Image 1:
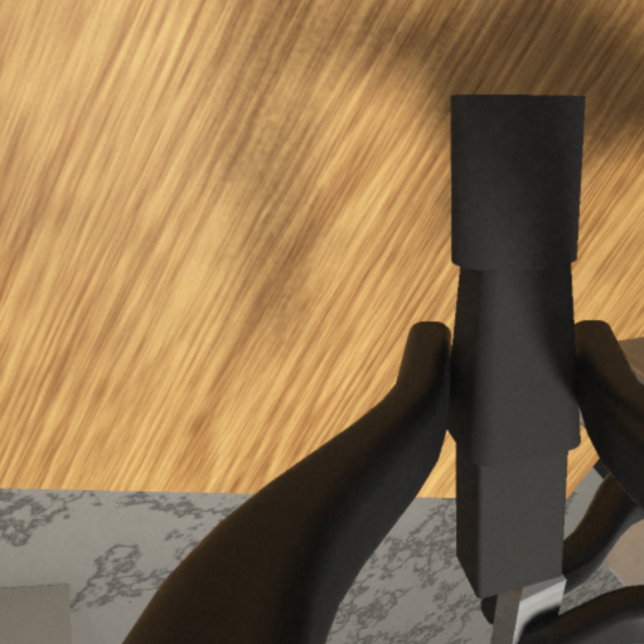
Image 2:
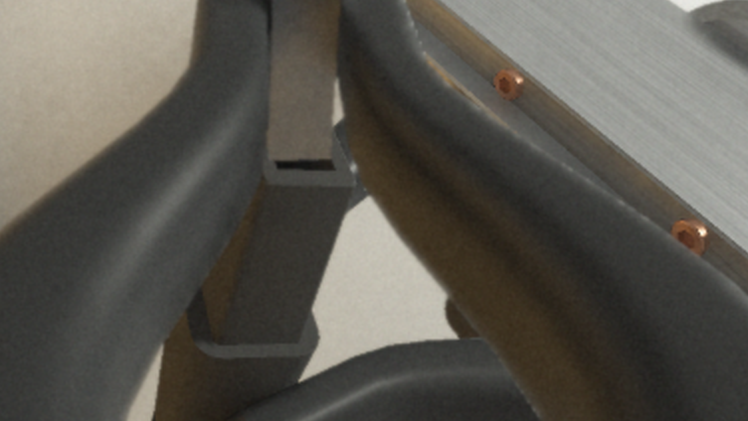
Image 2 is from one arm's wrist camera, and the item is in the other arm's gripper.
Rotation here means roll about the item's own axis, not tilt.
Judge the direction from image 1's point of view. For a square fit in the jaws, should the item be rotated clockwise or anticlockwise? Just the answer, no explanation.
clockwise
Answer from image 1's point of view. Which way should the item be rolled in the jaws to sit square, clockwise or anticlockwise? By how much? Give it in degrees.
clockwise, 21 degrees
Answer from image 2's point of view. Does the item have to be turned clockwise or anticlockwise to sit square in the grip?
anticlockwise
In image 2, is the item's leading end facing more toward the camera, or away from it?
toward
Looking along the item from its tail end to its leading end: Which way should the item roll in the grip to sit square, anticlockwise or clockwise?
clockwise
